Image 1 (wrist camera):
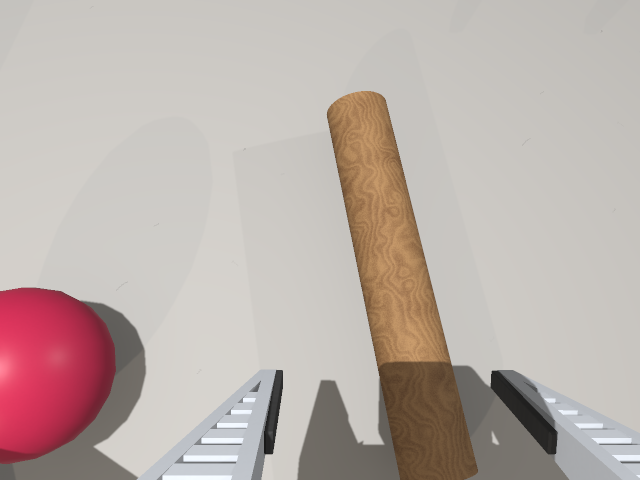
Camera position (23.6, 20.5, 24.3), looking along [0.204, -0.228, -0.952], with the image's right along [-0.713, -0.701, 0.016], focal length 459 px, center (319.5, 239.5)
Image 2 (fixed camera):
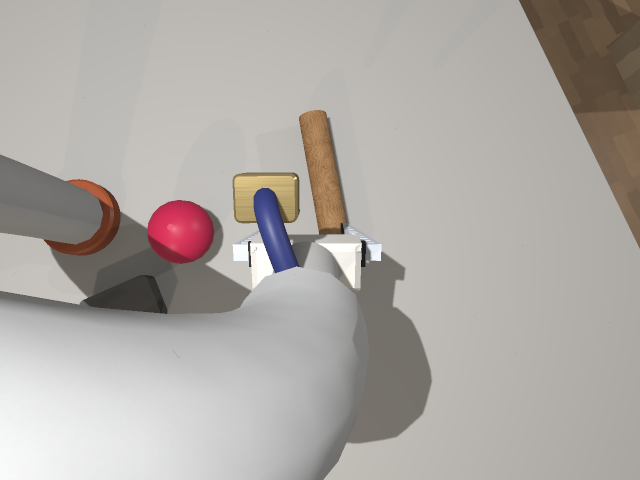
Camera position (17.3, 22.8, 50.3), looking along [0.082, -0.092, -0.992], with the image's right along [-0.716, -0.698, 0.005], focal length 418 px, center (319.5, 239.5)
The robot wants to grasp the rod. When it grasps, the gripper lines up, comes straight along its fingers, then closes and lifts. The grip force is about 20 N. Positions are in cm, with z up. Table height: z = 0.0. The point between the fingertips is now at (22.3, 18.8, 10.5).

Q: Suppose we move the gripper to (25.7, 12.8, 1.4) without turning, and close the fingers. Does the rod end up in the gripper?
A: Yes.

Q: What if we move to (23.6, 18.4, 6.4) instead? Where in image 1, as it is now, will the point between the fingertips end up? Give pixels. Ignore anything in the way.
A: (351, 346)

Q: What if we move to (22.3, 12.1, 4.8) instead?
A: (468, 267)

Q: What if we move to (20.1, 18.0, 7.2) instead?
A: (434, 407)
